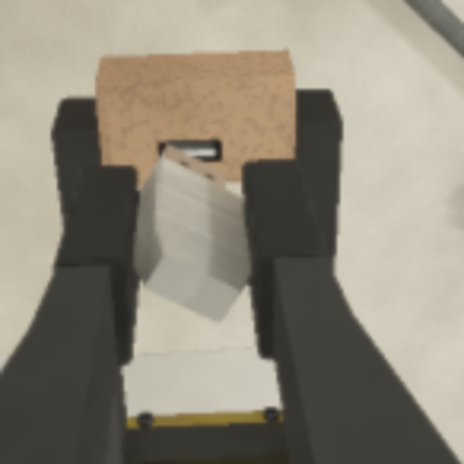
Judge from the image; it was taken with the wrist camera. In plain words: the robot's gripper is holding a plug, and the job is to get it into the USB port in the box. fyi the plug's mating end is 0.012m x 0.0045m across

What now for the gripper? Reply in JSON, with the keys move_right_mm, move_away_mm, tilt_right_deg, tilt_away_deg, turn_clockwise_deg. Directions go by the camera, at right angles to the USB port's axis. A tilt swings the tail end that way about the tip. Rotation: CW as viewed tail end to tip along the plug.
{"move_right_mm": -0.1, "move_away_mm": 1.9, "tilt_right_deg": 0, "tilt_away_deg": 6, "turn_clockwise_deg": -31}
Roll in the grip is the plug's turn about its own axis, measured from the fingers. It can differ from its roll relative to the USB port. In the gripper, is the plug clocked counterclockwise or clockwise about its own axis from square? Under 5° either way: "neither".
clockwise
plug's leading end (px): (190, 168)
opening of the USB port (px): (189, 151)
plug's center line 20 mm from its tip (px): (191, 215)
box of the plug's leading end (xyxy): [156, 143, 225, 192]
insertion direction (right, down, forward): [-0.03, -0.47, 0.88]
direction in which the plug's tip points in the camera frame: [-0.03, -0.38, 0.92]
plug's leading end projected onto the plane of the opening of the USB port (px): (190, 142)
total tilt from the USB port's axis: 5.6°
